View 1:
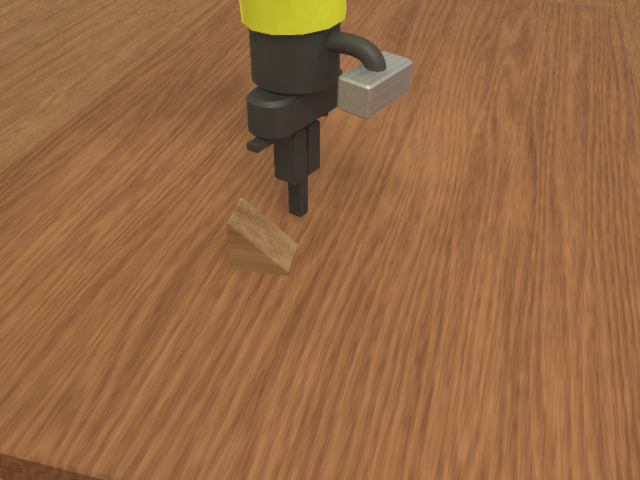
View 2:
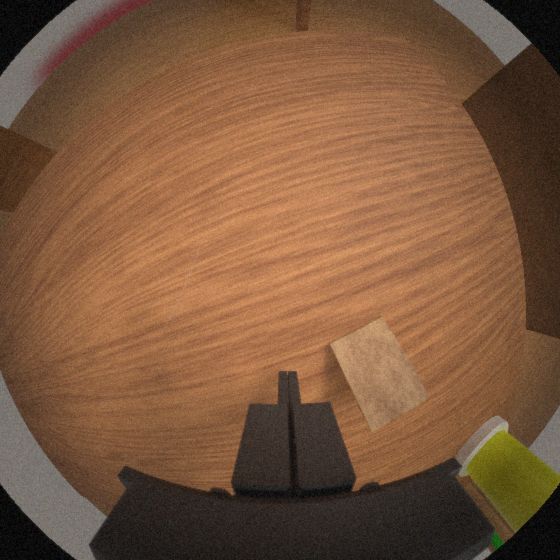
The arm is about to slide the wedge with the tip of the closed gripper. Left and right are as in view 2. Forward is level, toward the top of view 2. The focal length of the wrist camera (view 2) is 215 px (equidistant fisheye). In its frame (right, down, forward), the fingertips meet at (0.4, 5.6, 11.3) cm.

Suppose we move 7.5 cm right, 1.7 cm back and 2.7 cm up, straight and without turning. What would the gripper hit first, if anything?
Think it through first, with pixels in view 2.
Path of the gripper's tip: (287, 379) to (420, 413)
Height above the table: 1.1 cm to 3.8 cm
After 3.3 cm, a finger hits the wedge at (352, 389).
Answer: The wedge
